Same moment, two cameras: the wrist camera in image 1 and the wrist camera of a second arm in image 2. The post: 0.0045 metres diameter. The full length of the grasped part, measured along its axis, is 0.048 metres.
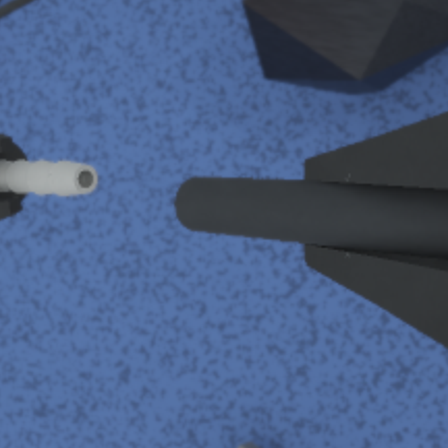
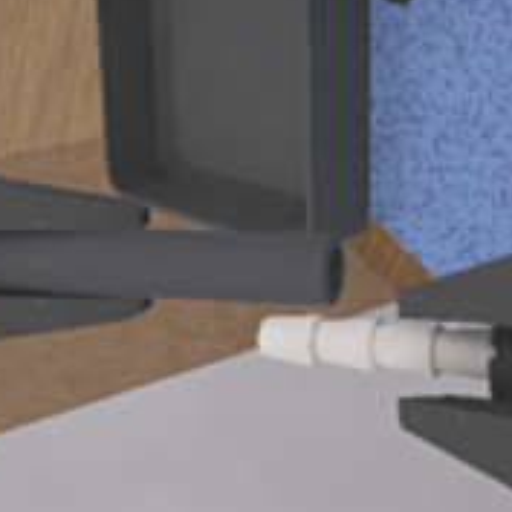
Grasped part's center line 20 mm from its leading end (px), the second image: x=148, y=263
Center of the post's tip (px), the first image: x=85, y=179
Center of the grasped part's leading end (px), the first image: x=196, y=203
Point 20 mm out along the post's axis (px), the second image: x=74, y=322
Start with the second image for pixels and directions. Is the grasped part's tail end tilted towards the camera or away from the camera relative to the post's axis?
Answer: Towards
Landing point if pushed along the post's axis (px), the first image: x=194, y=203
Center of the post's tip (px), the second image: x=267, y=336
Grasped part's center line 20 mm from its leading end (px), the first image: x=298, y=211
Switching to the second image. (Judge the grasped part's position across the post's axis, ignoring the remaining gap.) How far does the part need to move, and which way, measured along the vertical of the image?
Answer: 6.6 mm toward the bottom
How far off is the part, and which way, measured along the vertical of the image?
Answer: 6.6 mm toward the top
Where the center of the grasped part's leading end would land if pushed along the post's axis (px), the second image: x=339, y=270
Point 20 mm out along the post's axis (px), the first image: x=192, y=183
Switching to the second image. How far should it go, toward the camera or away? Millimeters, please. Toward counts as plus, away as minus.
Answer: +16.2 mm
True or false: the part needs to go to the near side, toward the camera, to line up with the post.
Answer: True
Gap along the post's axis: 0.4 mm
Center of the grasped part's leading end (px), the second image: x=335, y=270
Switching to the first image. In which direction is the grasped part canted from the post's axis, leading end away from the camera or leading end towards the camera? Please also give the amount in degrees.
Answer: 5° away
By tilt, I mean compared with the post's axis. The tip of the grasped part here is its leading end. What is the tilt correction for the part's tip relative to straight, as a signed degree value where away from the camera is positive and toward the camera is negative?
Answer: -5°
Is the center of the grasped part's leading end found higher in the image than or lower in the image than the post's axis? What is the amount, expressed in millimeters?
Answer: 2.4 mm lower
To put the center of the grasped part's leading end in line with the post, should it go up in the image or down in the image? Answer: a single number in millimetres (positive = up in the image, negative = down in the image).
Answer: +2.4
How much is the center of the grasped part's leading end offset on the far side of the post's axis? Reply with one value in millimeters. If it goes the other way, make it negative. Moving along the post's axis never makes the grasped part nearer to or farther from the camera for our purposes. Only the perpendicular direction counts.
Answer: +17.4
